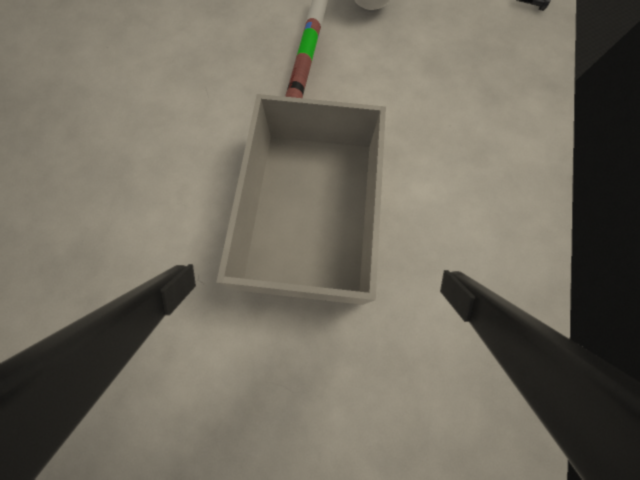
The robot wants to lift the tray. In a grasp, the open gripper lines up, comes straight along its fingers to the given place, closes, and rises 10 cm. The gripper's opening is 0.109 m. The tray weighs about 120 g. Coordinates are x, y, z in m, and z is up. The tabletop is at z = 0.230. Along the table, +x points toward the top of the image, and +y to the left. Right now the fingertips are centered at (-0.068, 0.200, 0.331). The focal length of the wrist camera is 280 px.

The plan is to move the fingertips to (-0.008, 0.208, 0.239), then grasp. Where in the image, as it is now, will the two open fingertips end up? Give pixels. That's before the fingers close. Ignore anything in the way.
(242, 219) and (375, 222)

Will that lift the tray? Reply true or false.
true

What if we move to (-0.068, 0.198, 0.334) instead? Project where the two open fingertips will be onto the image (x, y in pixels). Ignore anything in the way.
(197, 273) and (450, 279)

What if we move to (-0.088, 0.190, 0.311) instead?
(227, 321) and (450, 326)

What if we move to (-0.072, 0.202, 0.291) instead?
(219, 292) and (409, 297)

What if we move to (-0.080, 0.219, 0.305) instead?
(178, 305) and (388, 310)

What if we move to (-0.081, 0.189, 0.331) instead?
(217, 305) and (471, 310)

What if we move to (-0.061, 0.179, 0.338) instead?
(241, 255) and (497, 260)
